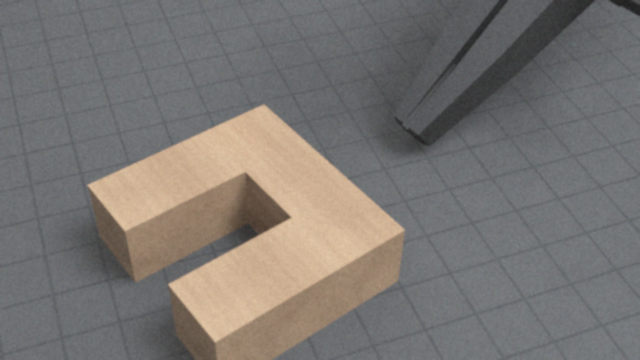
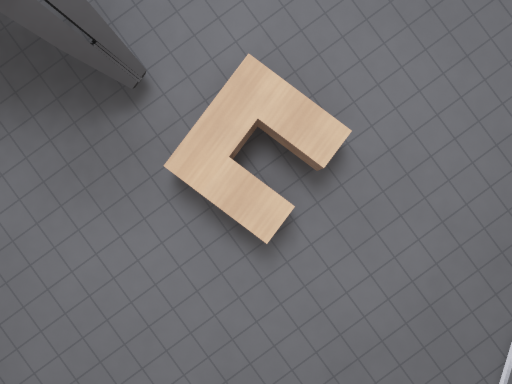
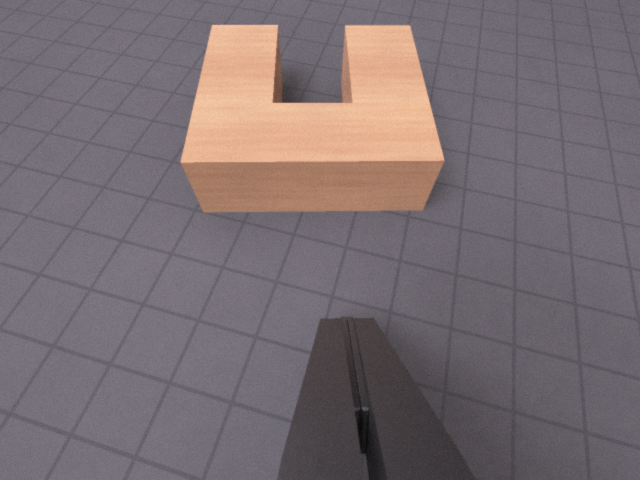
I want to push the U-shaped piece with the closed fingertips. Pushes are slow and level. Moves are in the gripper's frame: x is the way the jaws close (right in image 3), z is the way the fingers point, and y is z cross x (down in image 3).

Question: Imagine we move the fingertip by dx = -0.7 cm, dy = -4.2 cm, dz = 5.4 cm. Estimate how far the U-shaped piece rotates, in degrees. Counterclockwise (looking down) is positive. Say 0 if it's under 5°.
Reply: 0

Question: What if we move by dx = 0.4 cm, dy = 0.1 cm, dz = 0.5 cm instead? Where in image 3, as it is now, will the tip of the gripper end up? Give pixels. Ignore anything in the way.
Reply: [355, 327]

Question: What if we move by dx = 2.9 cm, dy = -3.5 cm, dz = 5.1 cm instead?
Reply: [410, 183]

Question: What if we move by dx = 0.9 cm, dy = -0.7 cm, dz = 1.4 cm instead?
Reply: [368, 292]

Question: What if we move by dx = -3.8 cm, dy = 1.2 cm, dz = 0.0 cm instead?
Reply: [225, 368]

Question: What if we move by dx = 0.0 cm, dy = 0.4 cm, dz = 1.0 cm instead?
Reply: [343, 325]
